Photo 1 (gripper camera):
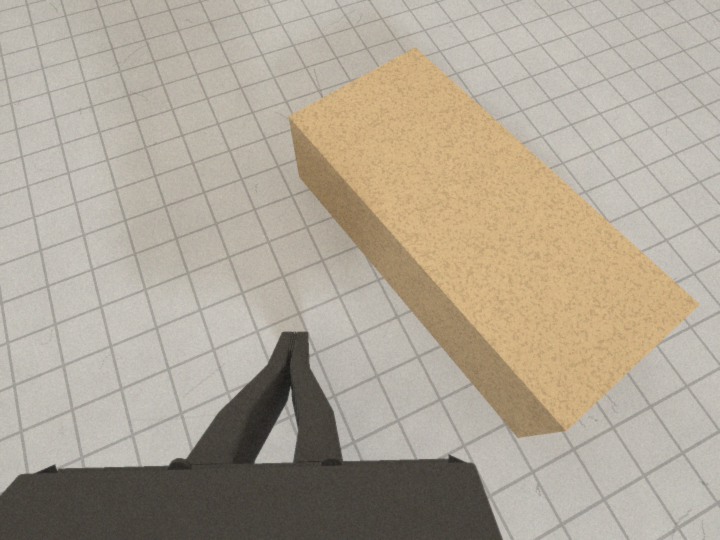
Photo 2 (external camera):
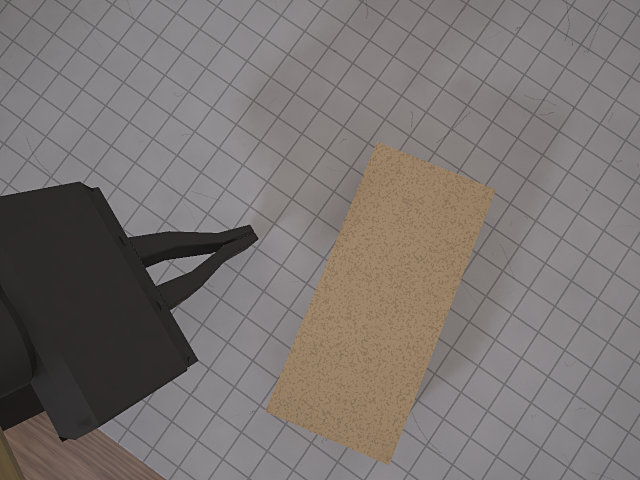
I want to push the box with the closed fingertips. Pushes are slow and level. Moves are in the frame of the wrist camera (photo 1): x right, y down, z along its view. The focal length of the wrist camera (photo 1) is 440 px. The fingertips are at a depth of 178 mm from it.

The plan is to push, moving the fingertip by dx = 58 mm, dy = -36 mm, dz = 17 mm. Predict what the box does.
It slides along with almost no turn.

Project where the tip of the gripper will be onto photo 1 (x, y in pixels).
[433, 259]
